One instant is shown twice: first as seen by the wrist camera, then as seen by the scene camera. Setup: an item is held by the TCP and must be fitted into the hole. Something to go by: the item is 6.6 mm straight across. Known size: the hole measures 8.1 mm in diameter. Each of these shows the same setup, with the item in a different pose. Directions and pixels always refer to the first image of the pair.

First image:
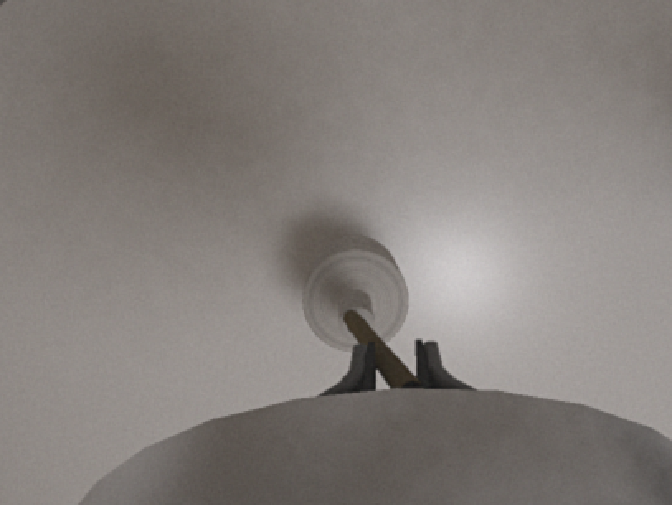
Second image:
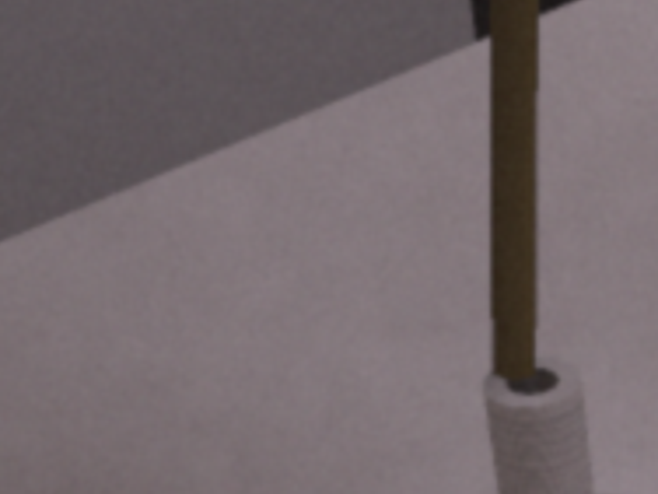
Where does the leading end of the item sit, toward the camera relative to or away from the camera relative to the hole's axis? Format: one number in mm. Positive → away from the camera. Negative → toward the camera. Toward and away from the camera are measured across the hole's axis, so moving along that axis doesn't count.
-3
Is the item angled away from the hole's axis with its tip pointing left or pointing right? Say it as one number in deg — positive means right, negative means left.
-8
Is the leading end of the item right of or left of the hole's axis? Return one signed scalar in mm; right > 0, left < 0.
-2
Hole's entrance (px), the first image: (356, 325)

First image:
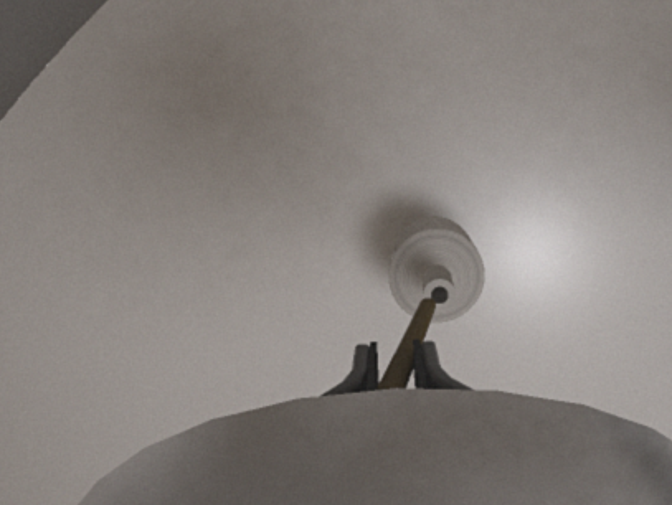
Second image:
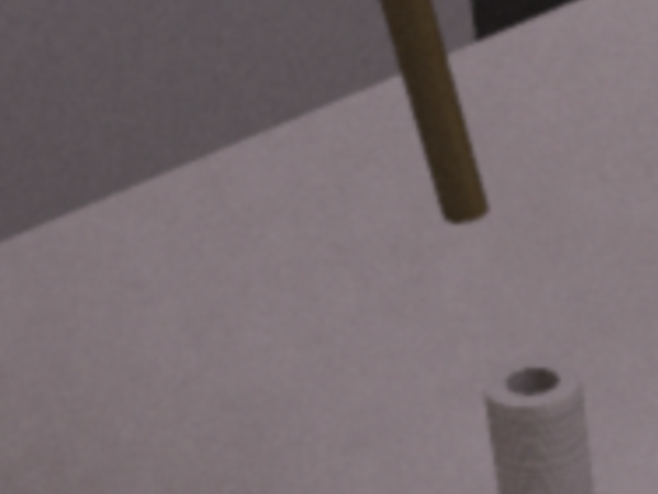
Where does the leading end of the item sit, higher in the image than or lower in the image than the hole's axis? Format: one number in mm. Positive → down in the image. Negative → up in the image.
-3
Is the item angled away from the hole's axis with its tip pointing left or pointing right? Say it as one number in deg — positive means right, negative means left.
7
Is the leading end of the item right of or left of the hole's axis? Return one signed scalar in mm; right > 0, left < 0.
-6
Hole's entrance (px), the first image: (439, 295)
